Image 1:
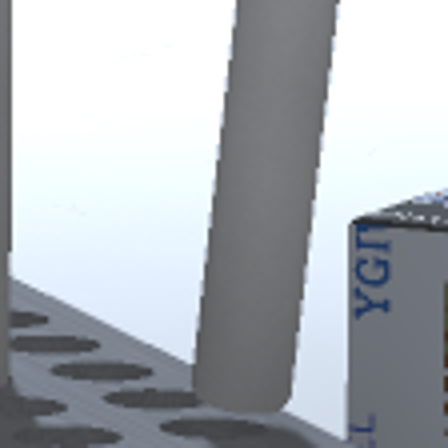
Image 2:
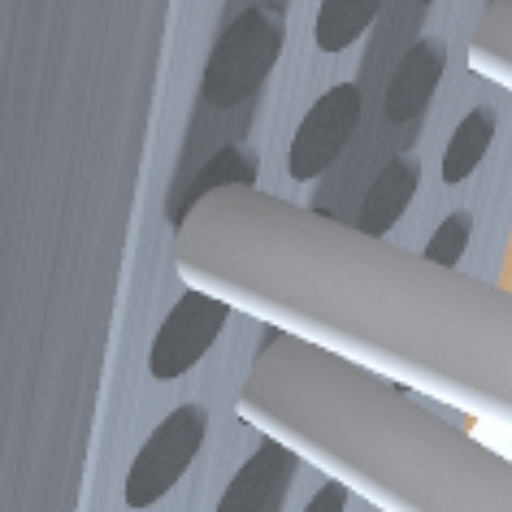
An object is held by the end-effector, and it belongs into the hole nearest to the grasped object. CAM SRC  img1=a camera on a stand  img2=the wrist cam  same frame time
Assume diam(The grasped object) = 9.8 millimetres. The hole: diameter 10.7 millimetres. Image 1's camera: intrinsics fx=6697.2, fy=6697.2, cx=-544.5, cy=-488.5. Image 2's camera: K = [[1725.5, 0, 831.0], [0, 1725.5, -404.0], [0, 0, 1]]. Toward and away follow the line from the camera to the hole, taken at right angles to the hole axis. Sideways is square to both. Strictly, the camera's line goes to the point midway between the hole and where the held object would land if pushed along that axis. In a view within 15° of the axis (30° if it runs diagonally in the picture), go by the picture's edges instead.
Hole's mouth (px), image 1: (213, 428)
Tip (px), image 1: (239, 398)
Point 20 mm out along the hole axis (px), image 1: (215, 223)
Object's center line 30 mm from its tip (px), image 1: (275, 103)
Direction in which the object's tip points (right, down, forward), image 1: [-0.09, 0.97, 0.22]
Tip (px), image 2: (211, 231)
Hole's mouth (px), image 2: (218, 193)
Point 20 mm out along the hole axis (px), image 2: (382, 291)
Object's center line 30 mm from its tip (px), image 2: (468, 342)
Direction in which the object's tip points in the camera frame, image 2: [-0.89, -0.16, 0.43]
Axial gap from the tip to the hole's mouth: 2.5 mm
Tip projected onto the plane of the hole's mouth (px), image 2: (191, 219)
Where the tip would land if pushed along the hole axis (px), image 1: (239, 424)
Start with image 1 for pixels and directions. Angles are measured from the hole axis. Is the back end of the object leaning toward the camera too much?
Yes
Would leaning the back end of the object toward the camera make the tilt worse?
Yes
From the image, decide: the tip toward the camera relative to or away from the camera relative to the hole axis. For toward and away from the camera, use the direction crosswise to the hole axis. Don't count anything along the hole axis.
Away
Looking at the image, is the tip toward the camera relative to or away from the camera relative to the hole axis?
Away
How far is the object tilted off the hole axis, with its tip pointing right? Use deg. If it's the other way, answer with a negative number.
-6
